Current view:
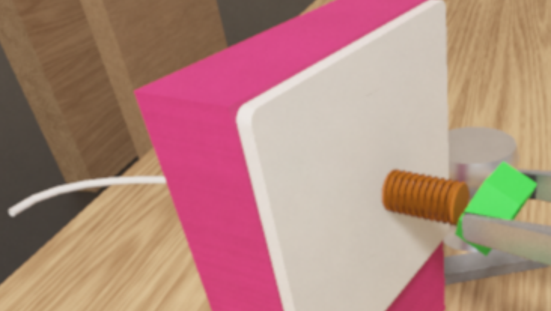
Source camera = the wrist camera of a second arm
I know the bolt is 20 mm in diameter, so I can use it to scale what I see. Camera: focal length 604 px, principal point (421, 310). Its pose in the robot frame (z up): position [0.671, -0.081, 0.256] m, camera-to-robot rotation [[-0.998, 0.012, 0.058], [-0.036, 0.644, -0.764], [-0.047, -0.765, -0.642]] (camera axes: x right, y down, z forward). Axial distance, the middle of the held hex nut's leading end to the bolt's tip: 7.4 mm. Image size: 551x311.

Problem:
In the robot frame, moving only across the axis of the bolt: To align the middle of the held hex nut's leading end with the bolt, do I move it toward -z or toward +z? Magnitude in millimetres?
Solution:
3.9 mm -z

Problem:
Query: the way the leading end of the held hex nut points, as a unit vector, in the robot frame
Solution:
[0.80, -0.41, 0.43]

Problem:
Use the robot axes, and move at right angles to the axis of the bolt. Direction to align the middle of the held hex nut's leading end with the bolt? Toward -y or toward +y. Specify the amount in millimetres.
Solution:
0.9 mm +y

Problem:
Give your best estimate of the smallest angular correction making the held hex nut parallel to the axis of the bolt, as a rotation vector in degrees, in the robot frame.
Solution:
[10, 23, 3]

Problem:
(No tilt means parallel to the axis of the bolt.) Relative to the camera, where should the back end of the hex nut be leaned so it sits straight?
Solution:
Toward the camera

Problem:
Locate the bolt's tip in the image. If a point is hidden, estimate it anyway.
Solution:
(461, 204)

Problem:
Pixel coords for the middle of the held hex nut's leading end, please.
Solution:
(478, 198)

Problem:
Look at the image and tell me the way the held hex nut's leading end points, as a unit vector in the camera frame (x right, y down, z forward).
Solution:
[-0.81, -0.58, 0.08]

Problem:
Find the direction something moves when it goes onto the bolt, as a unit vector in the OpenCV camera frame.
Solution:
[-0.90, -0.25, 0.37]

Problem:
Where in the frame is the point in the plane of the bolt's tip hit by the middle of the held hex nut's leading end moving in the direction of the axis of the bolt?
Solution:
(462, 195)

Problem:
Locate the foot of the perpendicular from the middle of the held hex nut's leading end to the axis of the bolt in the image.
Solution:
(477, 207)
